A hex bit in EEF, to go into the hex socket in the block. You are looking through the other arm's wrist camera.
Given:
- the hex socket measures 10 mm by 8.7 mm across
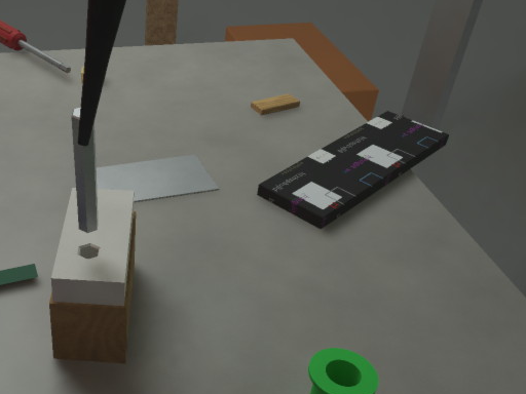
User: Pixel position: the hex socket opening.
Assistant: (89, 251)

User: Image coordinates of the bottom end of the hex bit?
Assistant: (88, 226)

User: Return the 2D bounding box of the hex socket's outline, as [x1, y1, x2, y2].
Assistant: [79, 244, 98, 257]

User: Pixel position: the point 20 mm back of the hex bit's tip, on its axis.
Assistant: (86, 193)

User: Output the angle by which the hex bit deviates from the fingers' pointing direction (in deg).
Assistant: 12

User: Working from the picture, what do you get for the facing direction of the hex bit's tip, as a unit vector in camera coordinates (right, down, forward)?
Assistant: [0.03, 0.73, 0.68]

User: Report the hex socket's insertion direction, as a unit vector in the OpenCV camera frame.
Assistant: [0.01, 0.79, 0.61]

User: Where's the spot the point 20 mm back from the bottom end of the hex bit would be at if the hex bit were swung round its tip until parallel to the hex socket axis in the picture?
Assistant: (87, 190)

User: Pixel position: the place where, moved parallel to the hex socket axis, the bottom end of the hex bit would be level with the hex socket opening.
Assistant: (89, 251)

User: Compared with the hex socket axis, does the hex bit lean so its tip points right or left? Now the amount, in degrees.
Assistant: 1 degree right

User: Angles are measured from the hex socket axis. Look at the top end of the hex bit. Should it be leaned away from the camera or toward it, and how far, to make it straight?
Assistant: Away from the camera, 5 degrees

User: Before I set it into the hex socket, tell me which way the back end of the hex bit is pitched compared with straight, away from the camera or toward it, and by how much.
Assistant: Toward the camera by 5°

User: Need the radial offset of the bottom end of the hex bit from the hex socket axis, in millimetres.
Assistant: 0.1
